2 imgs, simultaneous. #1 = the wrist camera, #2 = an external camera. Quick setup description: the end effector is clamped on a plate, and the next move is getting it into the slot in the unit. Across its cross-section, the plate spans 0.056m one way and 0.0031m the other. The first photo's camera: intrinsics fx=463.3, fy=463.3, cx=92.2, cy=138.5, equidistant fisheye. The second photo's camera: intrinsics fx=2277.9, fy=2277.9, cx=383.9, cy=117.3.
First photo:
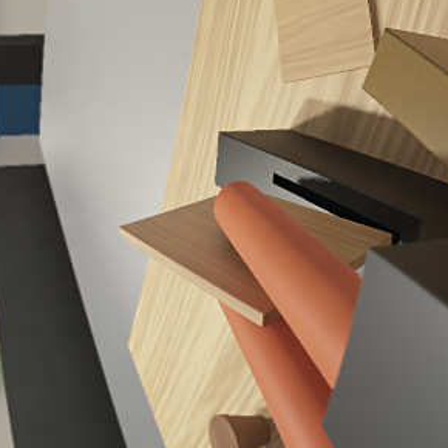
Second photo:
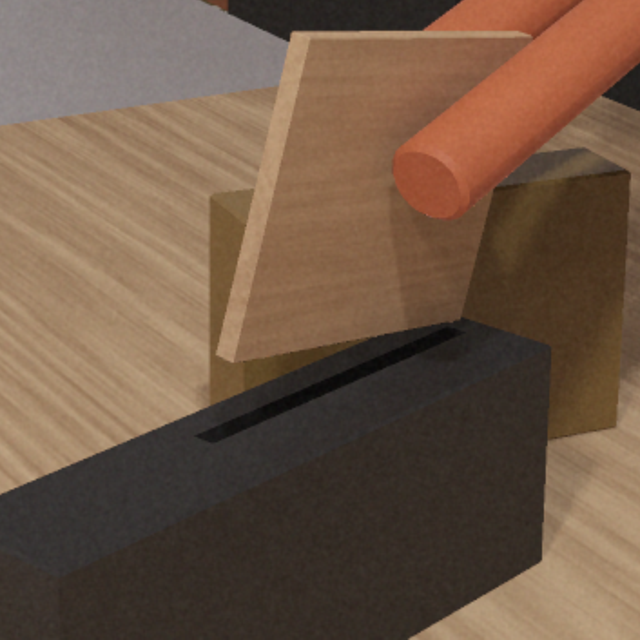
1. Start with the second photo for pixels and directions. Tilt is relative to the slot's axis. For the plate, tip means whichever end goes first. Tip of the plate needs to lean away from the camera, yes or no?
Yes
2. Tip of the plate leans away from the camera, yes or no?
No
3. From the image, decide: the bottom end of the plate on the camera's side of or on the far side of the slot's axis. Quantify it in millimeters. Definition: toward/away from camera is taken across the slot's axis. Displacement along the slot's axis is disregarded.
camera's side, 0.8 mm
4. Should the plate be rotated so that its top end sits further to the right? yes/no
no
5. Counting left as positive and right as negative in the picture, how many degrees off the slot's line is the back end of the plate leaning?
-12°
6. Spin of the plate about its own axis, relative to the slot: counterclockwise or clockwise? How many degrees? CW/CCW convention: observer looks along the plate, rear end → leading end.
counterclockwise, 3°
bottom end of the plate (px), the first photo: [308, 212]
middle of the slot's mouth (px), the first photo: [327, 204]
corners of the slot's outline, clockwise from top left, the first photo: [273, 172], [400, 234], [397, 248], [272, 183]
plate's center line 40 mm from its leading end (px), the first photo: [198, 260]
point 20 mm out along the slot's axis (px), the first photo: [274, 213]
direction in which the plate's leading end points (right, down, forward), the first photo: [0.90, -0.19, 0.40]
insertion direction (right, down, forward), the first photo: [0.97, -0.04, 0.25]
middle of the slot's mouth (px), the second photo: [338, 381]
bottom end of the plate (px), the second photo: [345, 337]
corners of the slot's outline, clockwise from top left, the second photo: [193, 436], [447, 326], [466, 332], [212, 443]
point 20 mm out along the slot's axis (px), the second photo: [340, 253]
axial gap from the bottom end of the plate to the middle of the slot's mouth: 7.3 mm
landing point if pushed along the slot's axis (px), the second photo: [344, 383]
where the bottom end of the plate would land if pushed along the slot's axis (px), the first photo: [327, 209]
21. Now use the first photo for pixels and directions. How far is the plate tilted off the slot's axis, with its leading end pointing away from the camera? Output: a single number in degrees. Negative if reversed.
7
